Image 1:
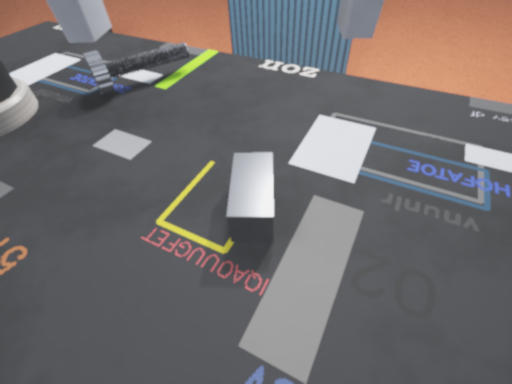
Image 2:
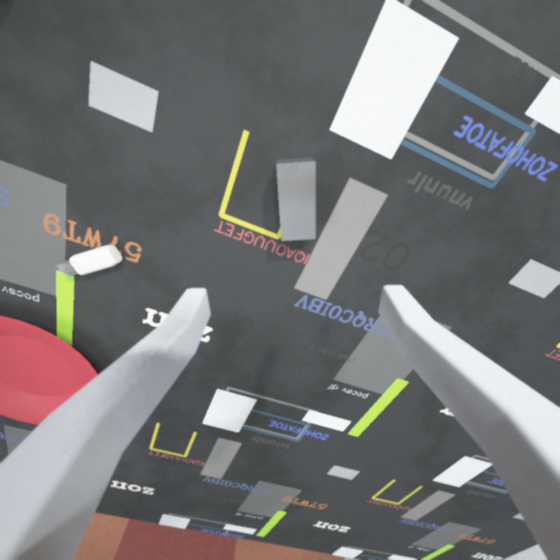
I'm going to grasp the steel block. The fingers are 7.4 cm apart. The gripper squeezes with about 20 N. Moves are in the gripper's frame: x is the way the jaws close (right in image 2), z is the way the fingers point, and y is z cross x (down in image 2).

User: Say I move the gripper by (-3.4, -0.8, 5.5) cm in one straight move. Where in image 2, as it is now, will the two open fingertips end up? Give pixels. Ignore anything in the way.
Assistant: (172, 241) and (296, 238)

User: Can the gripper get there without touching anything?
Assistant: Yes

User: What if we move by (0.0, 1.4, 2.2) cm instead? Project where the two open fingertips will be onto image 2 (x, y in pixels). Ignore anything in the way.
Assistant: (222, 300) and (363, 298)

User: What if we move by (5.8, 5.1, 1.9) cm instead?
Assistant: (328, 355) and (458, 354)

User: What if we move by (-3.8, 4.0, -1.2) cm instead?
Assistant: (135, 387) and (292, 386)

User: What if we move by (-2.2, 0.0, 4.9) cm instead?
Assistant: (191, 256) and (316, 253)

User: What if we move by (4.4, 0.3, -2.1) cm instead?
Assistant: (313, 340) and (517, 338)

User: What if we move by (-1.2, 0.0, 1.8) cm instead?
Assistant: (193, 281) and (345, 279)

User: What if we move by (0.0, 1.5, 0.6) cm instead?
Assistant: (216, 320) and (371, 318)

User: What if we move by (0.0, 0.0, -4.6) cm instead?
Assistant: (169, 394) and (431, 392)
